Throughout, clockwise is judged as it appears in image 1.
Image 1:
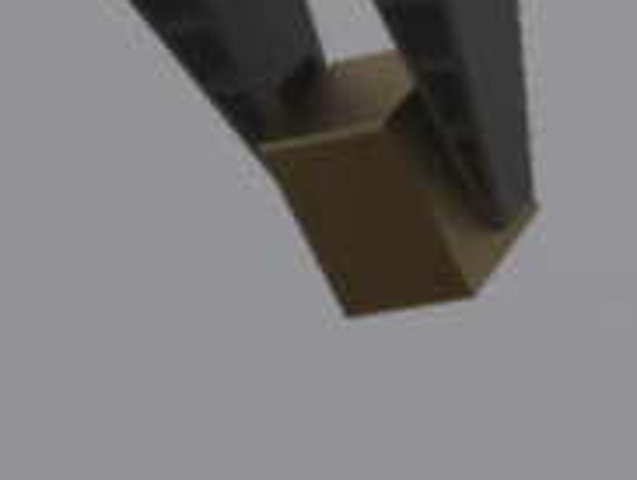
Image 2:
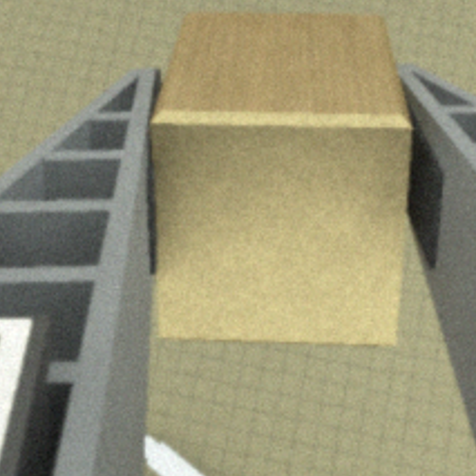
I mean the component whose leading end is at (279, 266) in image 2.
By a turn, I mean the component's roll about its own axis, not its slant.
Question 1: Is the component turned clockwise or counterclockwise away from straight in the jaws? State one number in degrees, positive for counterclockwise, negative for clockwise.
5
